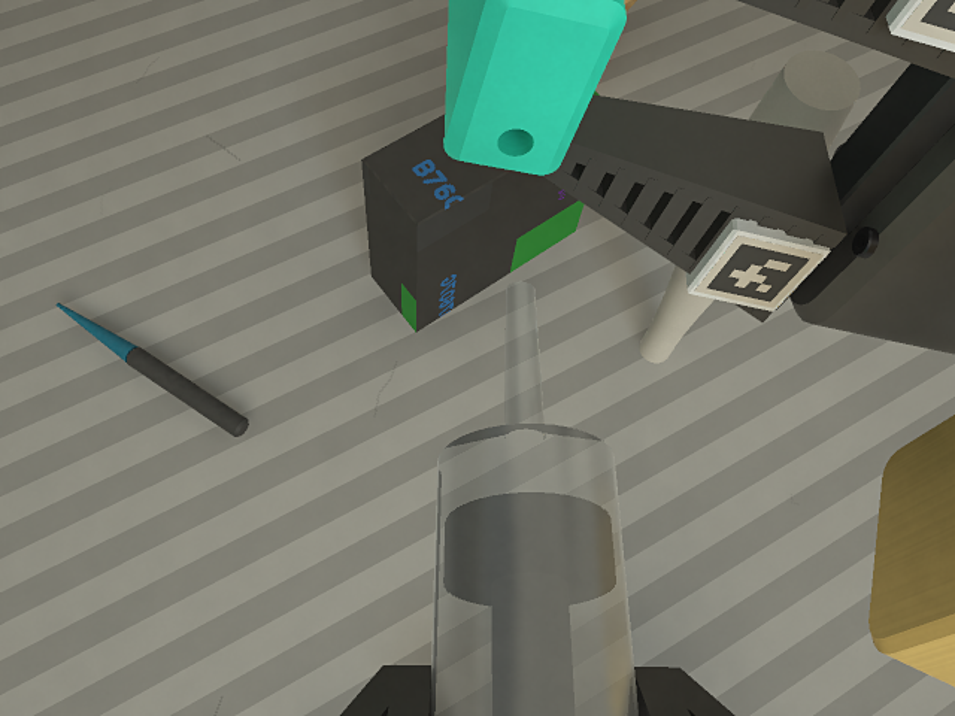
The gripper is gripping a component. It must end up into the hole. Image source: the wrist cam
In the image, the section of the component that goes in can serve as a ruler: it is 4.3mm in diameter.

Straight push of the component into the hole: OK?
Yes. It's lined up and straight, so guide it straight in.

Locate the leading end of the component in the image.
[520, 290]

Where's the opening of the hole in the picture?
[515, 142]

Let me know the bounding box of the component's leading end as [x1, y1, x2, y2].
[505, 281, 534, 298]

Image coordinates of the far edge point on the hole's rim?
[516, 156]

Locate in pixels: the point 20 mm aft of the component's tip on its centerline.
[525, 442]

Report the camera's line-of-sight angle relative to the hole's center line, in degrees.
43

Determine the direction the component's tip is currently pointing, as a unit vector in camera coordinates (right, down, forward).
[0.00, -0.85, 0.53]

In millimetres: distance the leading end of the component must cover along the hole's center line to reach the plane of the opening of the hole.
24.5 mm

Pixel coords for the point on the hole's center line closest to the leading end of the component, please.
[520, 290]

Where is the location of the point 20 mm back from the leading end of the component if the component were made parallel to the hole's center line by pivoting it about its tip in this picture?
[525, 442]

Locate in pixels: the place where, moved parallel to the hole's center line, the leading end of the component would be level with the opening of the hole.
[515, 142]
